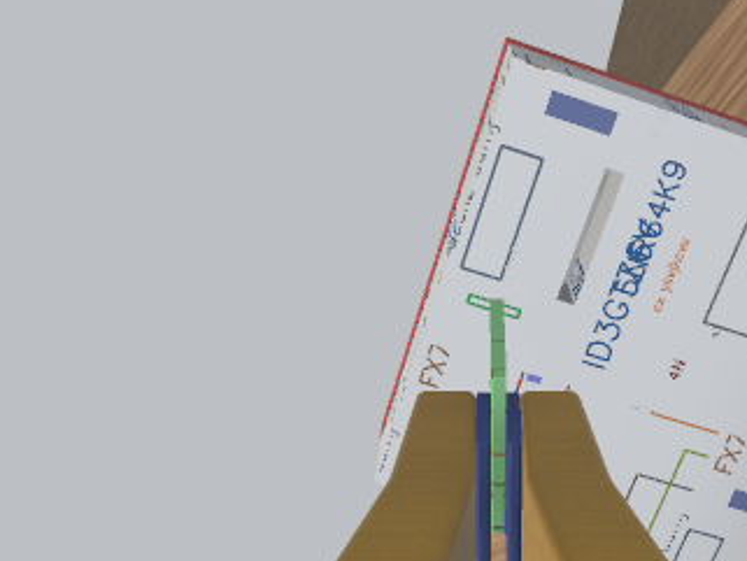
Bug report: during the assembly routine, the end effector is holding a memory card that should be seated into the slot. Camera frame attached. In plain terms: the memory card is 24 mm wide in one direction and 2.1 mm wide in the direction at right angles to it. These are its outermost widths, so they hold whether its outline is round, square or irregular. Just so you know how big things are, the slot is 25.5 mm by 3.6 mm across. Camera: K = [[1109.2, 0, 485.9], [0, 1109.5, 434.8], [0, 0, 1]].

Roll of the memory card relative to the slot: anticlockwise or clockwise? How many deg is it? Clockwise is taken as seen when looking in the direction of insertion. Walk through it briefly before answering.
Across its leading end, its midline runs from (490, 369) to (502, 369)
Matched to the slot, that would run from (490, 367) to (502, 371)
So it's rolled about 18° anticlockwise
Answer: Anticlockwise, 18°
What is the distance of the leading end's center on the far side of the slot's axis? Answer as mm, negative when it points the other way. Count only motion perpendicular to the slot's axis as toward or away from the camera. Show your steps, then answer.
Leading end at (496, 369), slot at (589, 238)
Gap along the axis ≈ 28.2 mm
Pushed straight in, it lands at (491, 312)
Its miss has a component of 49.6 px further from the camera
Scale that way ≈ 5.24 px/mm
Offset = 49.6 / 5.24 = 9.5 mm
Answer: 9.5
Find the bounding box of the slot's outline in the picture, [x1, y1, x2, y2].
[556, 167, 624, 305]
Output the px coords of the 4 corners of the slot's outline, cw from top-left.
(605, 167), (624, 174), (574, 305), (556, 299)
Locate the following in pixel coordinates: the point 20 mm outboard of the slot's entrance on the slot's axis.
(602, 271)
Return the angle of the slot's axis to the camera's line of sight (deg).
17°
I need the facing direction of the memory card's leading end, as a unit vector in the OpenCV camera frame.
[0.00, -0.44, 0.90]
